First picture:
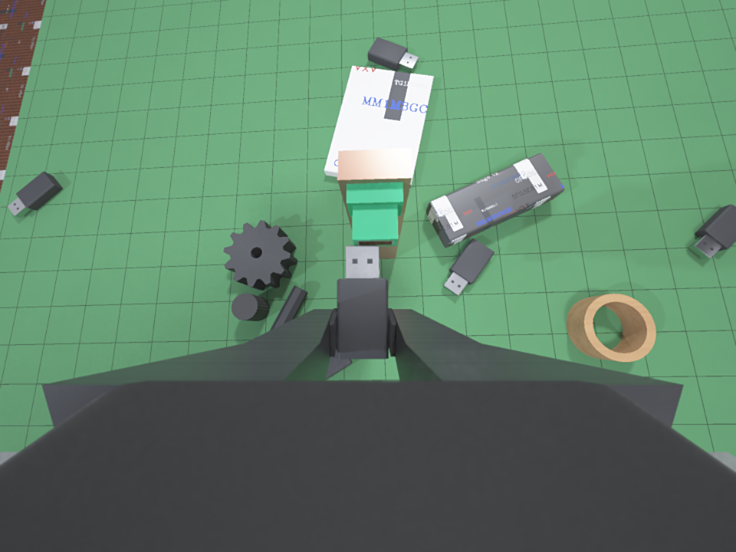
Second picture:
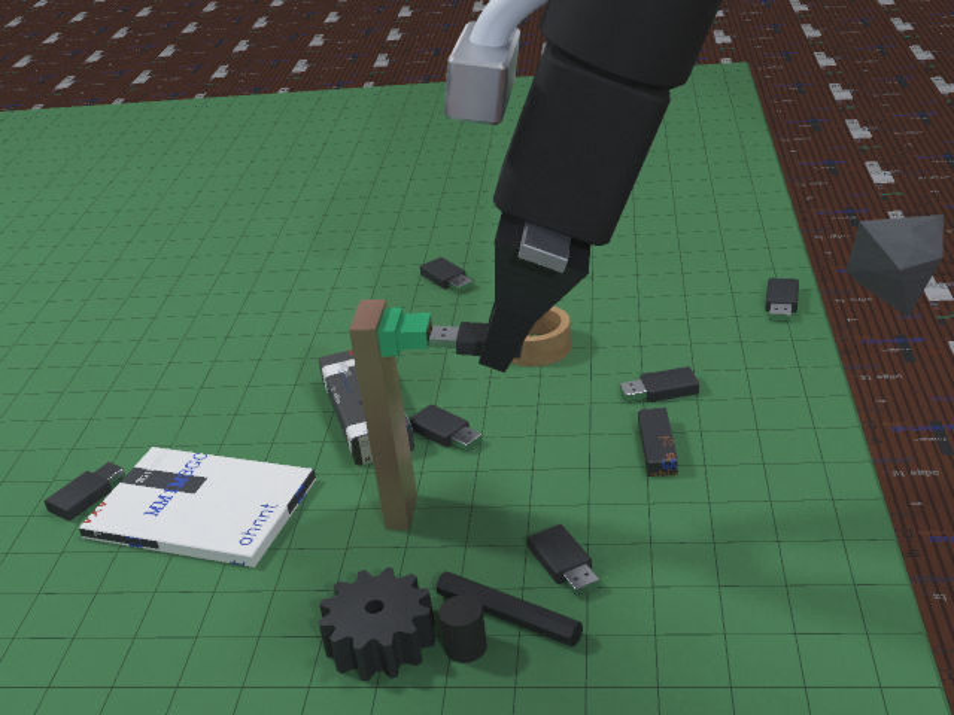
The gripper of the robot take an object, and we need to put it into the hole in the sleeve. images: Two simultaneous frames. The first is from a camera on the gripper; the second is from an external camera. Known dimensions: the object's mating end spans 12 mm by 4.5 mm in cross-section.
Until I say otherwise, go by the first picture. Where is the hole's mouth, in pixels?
(375, 243)
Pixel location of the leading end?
(362, 246)
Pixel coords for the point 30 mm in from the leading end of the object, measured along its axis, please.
(362, 329)
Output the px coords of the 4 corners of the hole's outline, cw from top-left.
(358, 241), (392, 240), (391, 244), (359, 245)
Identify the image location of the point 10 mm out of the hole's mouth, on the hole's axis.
(375, 269)
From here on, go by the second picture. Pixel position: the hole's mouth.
(429, 330)
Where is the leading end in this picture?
(431, 336)
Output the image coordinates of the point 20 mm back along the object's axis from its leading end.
(476, 339)
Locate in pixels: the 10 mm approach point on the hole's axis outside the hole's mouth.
(451, 330)
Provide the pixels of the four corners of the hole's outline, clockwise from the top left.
(430, 319), (432, 328), (428, 342), (426, 333)
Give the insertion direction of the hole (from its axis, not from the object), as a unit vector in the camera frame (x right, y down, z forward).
[-0.99, 0.02, 0.15]
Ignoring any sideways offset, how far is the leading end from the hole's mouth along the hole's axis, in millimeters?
1 mm
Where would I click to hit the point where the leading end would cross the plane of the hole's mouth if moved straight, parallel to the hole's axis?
(427, 336)
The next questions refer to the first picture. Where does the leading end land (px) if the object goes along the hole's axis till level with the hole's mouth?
(362, 243)
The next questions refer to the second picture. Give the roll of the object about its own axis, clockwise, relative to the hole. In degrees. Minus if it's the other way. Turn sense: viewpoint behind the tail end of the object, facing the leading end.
4
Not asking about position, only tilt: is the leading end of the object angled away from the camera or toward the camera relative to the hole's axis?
Toward
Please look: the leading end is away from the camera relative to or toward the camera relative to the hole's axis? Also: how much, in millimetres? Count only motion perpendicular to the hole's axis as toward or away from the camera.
Toward, 4 mm
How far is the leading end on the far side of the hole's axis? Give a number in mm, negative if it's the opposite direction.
-4
